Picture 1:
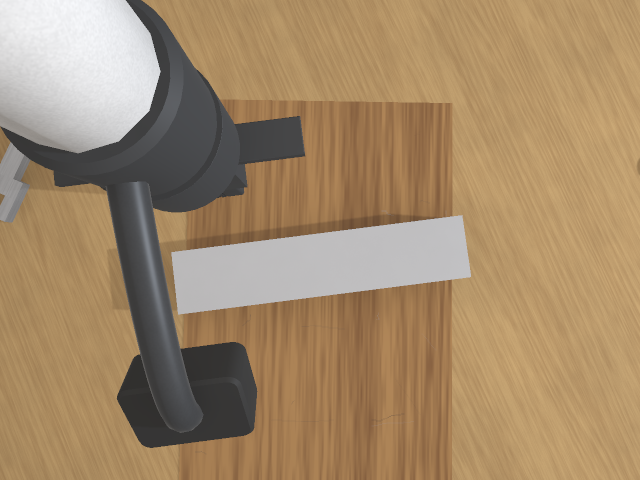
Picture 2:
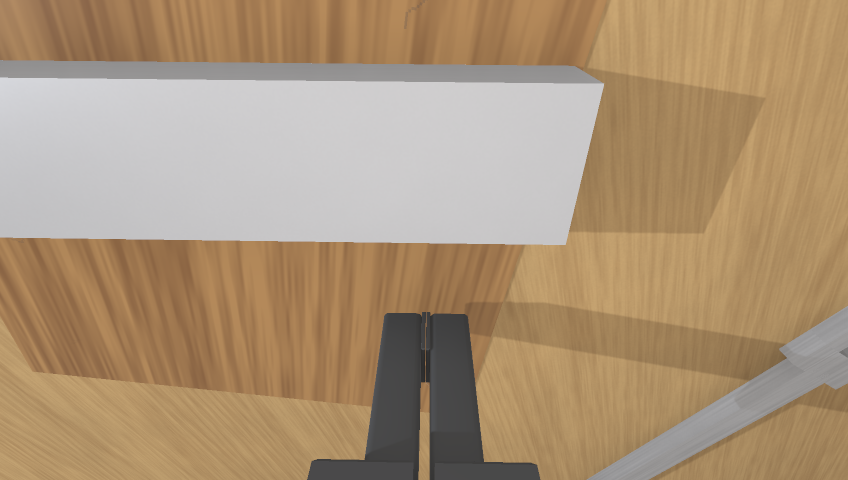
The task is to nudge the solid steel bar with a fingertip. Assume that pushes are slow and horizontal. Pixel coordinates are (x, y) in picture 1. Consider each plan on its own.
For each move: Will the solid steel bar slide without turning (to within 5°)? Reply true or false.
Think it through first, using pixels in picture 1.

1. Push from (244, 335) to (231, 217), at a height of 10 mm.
Center of mass: (320, 264)
Looking along the push, its line passes 61 mm left of the center of mass.
Pushing on the left turns it clockwise.
Answer: false

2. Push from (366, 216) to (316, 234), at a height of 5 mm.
Center of mass: (320, 264)
Looking along the push, its line passes 22 mm right of the center of mass.
The fingertip meets that side 78° from head-on, so it slides along it, and the force ends up near the center of mass.
Answer: true
